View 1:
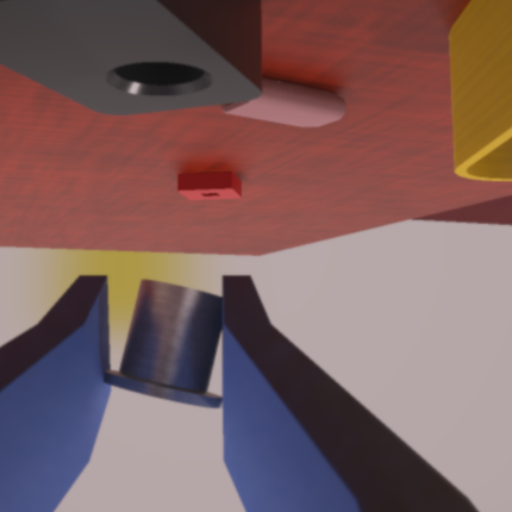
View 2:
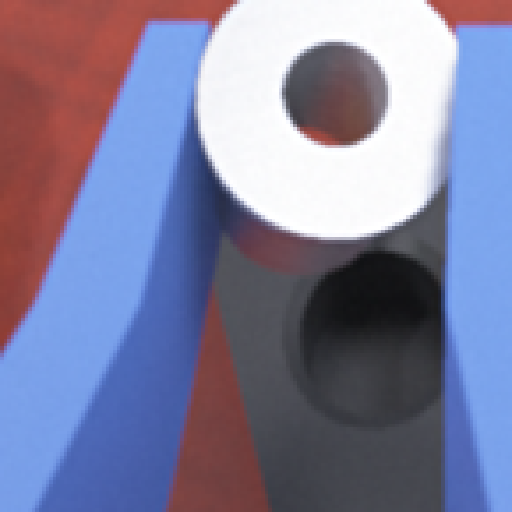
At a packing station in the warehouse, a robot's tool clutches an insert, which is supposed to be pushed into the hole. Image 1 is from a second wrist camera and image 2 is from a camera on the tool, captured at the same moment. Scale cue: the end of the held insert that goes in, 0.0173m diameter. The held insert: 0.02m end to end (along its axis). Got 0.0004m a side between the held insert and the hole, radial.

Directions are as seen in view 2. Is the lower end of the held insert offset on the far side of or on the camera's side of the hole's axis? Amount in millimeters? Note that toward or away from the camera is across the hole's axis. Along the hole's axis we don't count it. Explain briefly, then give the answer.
View 2: leading end at (302, 179), hole at (375, 324)
View 1: leading end at (184, 289), hole at (159, 80)
Let g be the gap along the axis, d the offset away from view 2's camera, and s the offset to the right in view 2
s ≈ -5.0 mm
In view 2 it looks 13.5 mm out along the axis: 0.29 g + 0.96 d + 0.04 s = 13.5
In view 1 it looks 39.7 mm out along the axis: 0.95 g + 0.3 d + 0.1 s = 39.7
Solving: g = 41.8 mm, d = 1.6 mm
So: far side, 1.6 mm
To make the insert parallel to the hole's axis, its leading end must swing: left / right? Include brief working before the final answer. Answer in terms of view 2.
Leading end at (302, 179)
20 mm back along its center line: (336, 94)
If it were straight, that would be at (283, 87)
The difference has a component of 50.7 px right
At about 11.85 px/mm, that's 50.7 / 11.85 = 4.3 mm
Its rear end leans asin(4.3 / 20) = 12° that way, so its leading end points left
So: right
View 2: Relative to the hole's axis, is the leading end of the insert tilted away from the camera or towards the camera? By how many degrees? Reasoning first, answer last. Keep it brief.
Leading end at (302, 179)
20 mm back along its center line: (336, 94)
If it were straight, that would be at (283, 87)
The difference has a component of 15.9 px towards the camera
At about 11.08 px/mm, that's 15.9 / 11.08 = 1.4 mm
Its rear end leans asin(1.4 / 20) = 4° that way, so its leading end points away from the camera
So: away, 4 degrees
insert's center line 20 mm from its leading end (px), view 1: (160, 392)
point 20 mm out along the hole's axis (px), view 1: (158, 178)
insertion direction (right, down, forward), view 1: [0.00, -0.99, 0.13]
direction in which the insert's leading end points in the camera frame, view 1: [0.23, -0.96, 0.14]
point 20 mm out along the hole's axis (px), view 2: (367, 264)
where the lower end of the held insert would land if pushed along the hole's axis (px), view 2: (330, 321)
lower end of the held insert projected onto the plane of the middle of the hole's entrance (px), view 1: (185, 80)
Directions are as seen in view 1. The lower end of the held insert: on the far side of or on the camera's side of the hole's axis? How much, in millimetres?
far side, 0.1 mm
